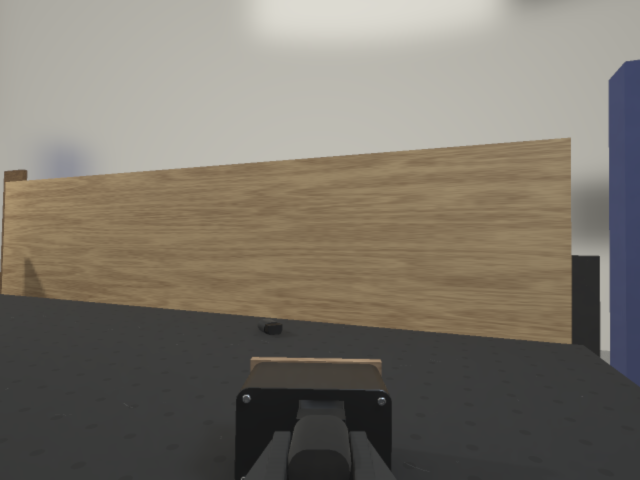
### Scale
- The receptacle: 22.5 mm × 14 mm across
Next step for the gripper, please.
Swing the gripped connector's rear end 2° away from the camera, pivoting on its tip. Then slide it straight in.
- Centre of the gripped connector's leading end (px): (321, 422)
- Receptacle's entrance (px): (321, 414)
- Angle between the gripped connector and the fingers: 4°
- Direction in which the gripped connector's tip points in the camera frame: [0.03, 0.06, 1.00]
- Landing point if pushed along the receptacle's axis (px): (321, 414)
